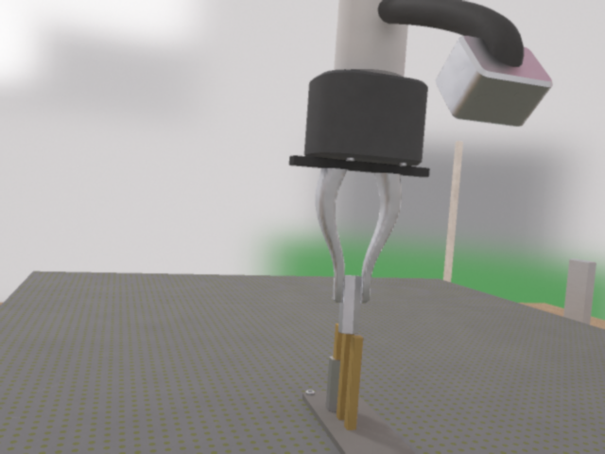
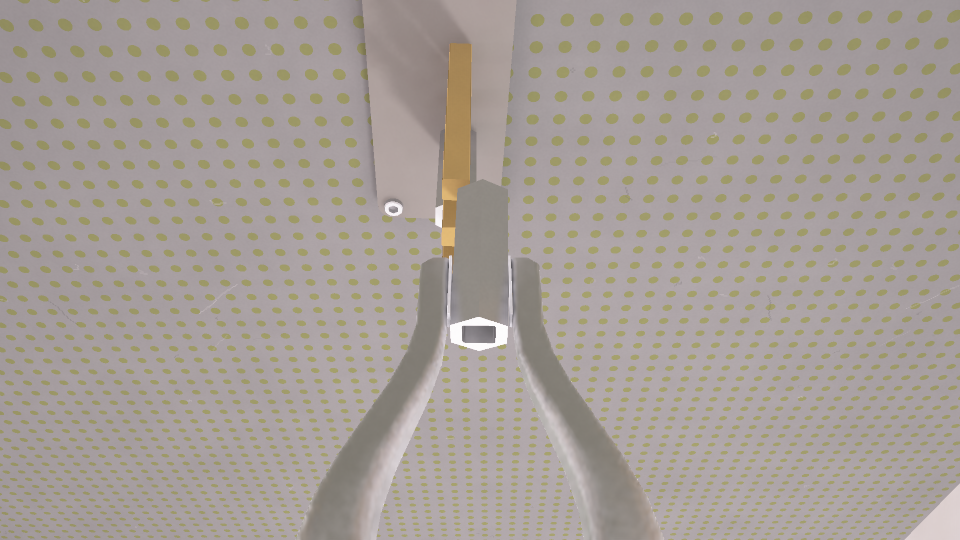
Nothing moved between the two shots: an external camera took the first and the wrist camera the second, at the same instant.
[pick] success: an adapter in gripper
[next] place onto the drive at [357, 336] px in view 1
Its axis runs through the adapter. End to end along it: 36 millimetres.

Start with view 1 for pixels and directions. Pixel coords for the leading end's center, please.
(348, 332)

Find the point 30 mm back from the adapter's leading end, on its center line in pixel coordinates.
(350, 285)

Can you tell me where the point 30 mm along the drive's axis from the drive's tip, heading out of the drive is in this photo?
(360, 290)

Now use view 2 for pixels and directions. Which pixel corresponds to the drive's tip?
(455, 189)

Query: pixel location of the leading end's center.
(482, 197)

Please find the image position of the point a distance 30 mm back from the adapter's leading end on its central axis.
(479, 307)

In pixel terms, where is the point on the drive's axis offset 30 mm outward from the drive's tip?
(452, 286)

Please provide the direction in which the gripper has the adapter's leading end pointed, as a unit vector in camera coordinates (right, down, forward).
[0.02, -0.81, 0.59]

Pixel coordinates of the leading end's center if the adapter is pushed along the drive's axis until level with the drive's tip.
(482, 190)

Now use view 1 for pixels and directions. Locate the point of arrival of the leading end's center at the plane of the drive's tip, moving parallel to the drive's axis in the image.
(348, 336)

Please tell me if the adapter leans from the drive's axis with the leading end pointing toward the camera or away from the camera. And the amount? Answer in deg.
toward, 7°

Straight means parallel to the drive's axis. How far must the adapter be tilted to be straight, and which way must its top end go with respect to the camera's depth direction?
7 degrees, top end toward the camera

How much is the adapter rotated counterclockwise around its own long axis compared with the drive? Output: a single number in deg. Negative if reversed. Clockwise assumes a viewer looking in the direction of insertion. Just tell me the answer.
2

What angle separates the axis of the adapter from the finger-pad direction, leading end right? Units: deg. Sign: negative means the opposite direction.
-1

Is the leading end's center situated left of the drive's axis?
yes

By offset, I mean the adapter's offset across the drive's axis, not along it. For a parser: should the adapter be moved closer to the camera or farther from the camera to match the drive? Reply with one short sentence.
It should be moved farther from the camera.

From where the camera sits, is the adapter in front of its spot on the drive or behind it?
in front
